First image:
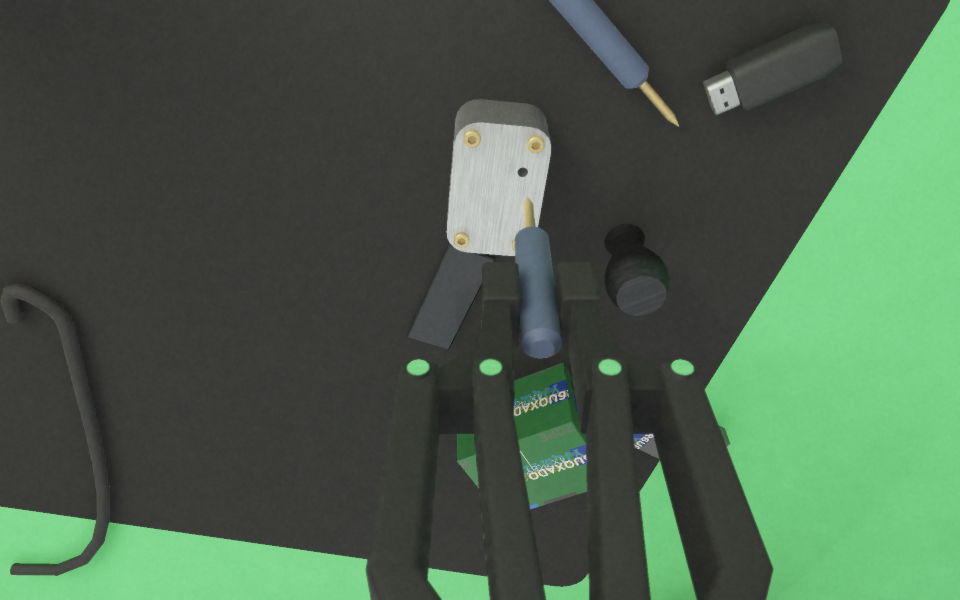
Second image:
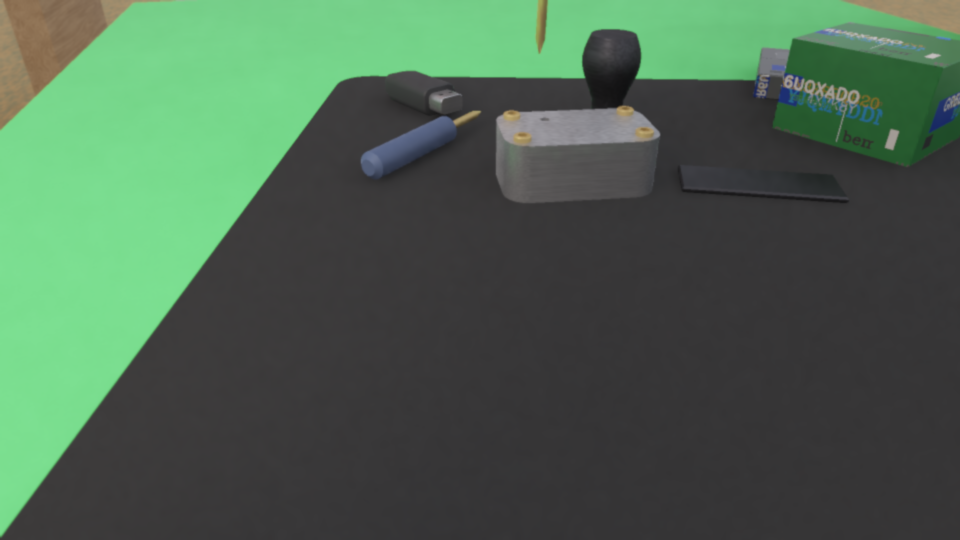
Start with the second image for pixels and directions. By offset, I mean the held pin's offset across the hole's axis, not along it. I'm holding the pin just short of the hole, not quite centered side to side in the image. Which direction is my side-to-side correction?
Rightward.

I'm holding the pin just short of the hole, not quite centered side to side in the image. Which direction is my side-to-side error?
Leftward.

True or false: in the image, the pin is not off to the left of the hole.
False

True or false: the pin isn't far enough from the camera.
True
